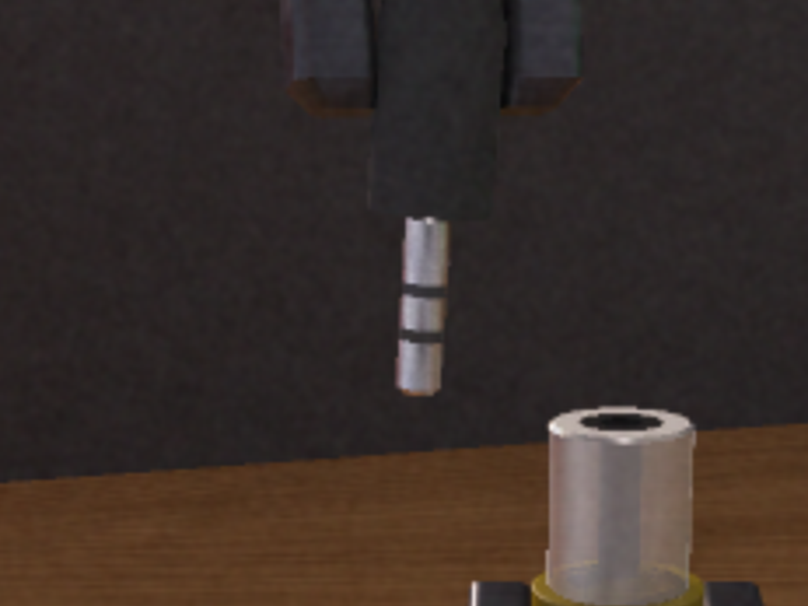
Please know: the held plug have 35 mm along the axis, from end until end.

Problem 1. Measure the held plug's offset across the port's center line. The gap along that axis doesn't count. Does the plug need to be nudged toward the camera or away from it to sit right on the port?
Away from it
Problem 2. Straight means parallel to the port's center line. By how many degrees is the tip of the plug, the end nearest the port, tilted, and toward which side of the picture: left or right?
5° to the left
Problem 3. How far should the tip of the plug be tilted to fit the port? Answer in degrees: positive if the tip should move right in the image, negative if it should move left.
+5°
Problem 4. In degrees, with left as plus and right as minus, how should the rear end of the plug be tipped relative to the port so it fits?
+5°
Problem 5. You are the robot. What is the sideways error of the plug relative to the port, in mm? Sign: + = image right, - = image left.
-17 mm
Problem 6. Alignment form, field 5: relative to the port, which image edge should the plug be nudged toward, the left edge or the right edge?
Right edge
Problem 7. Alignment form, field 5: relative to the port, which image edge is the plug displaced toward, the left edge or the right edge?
Left edge
